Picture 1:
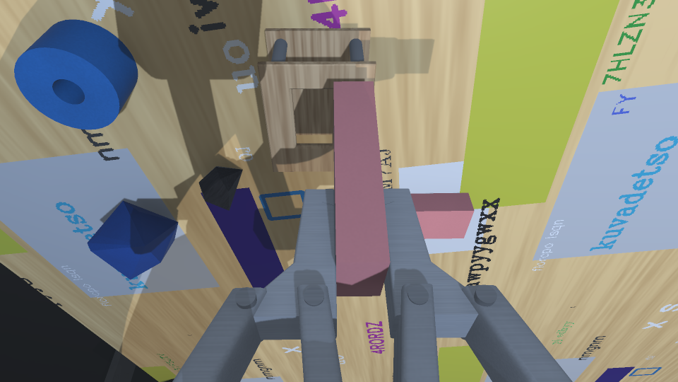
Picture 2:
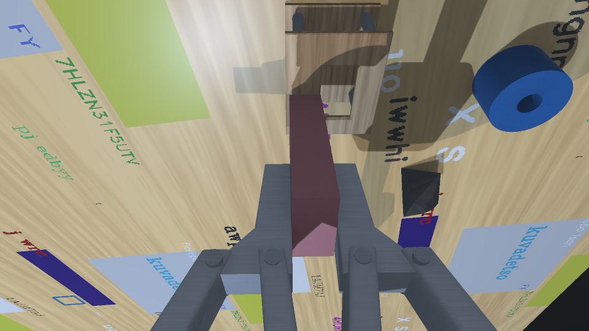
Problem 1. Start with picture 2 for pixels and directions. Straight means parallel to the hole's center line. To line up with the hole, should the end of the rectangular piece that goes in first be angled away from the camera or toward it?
toward
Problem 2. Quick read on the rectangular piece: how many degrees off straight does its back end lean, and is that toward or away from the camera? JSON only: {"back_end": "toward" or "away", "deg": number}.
{"back_end": "toward", "deg": 10}
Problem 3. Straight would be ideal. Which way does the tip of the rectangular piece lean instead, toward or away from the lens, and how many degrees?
Away from the lens, 10°
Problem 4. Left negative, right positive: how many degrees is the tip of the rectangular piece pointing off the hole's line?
-2°
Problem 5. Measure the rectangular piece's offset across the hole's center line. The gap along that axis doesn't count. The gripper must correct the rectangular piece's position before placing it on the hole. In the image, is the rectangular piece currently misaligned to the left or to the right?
To the left
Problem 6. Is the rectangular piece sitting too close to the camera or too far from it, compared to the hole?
Too far
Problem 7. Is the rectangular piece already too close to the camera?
No
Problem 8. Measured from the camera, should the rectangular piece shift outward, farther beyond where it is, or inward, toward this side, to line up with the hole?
Inward
